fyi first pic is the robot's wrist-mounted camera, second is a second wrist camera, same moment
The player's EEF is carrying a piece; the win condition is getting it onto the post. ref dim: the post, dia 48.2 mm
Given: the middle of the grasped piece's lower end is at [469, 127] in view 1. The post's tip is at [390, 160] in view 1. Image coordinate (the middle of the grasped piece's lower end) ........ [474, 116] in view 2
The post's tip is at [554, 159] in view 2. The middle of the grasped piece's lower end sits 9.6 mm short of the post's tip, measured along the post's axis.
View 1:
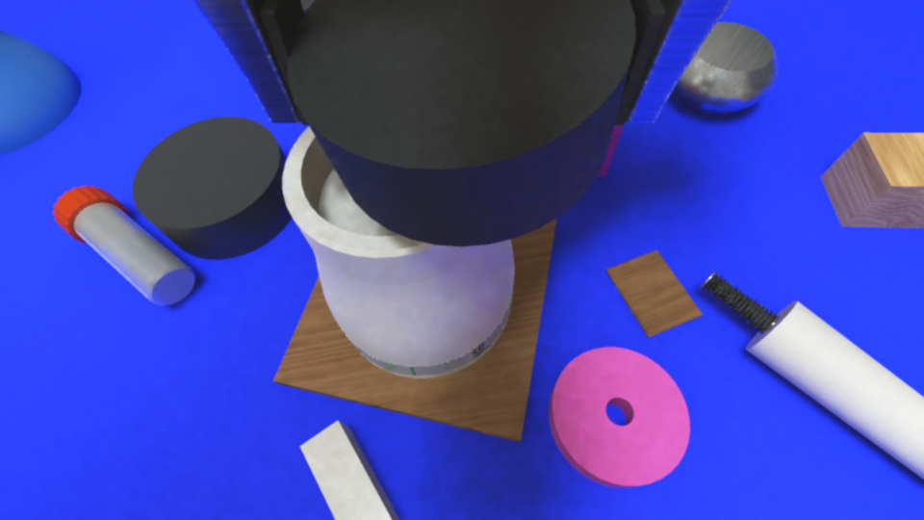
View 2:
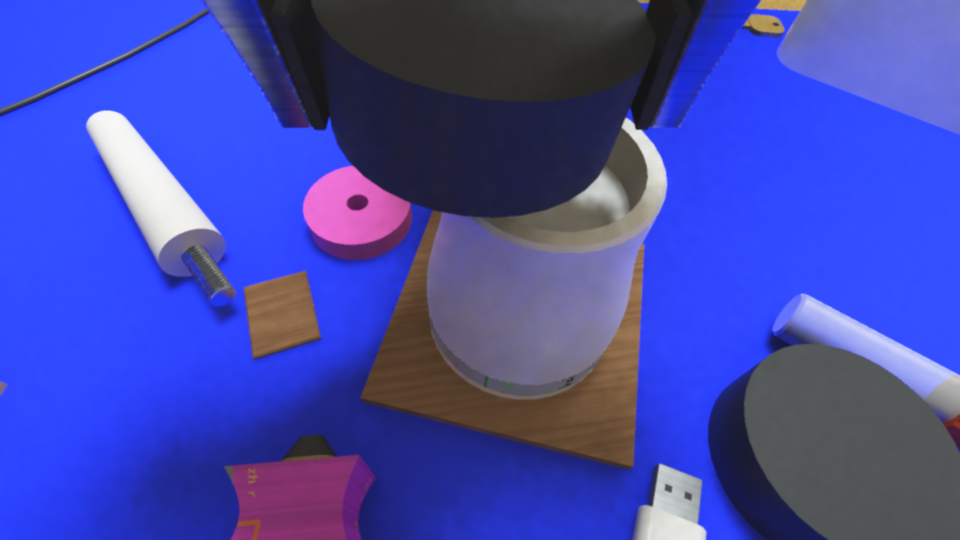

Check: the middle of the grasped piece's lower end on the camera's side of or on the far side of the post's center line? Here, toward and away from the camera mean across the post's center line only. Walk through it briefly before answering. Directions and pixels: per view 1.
View 1: bottom at [469, 127], post at [390, 160]
View 2: bottom at [474, 116], post at [554, 159]
Let g be the gap along the axis, d the offset away from view 1's camera, and s the offset to the right in view 1
s ≈ 17.2 mm
In view 1 it looks 2.7 mm out along the axis: 0.69 g + 0.72 d - 0.09 s = 2.7
In view 2 it looks 4.7 mm out along the axis: 0.74 g - 0.61 d - 0.26 s = 4.7
Solving: g = 9.6 mm, d = -3.3 mm
Final answer: Camera's side
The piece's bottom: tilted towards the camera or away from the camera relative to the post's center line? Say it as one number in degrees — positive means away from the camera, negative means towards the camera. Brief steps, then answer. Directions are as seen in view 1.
If it were straight, the piece would be seen about 46° from end-on
It's seen about 43° from end-on
Its back end leans 46 - 43 = 3° towards the camera, so its bottom points away from the camera
Final answer: 3
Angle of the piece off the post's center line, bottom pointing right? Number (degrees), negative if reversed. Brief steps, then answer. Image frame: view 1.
Bottom at [469, 127]
20 mm back along its center line: [456, 38]
If it were straight, that would be at [465, 33]
The difference has a component of 9.7 px left
At about 6.23 px/mm, that's 9.7 / 6.23 = 1.6 mm
Its back end leans asin(1.6 / 20) = 5° that way, so its bottom points right
Final answer: 5
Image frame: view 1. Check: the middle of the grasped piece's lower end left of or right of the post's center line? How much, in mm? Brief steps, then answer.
Bottom at [469, 127], post at [390, 160]
Gap along the axis ≈ 9.6 mm
Pushed straight on, it lands at [470, 160]
Its miss has a component of 79.1 px right
Scale that way ≈ 4.59 px/mm
Offset = 79.1 / 4.59 = 17.2 mm
Final answer: Right, 17.2 mm
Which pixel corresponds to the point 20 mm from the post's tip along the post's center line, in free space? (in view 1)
[370, 84]
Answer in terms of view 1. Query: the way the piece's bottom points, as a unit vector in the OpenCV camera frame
[0.12, 0.44, 0.89]
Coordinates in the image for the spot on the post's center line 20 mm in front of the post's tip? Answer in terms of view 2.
[574, 75]
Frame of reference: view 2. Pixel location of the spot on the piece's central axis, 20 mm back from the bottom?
[487, 11]
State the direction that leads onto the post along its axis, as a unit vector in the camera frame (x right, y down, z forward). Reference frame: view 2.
[-0.04, 0.55, 0.83]
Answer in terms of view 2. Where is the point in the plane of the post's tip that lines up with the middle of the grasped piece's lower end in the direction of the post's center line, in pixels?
[472, 154]
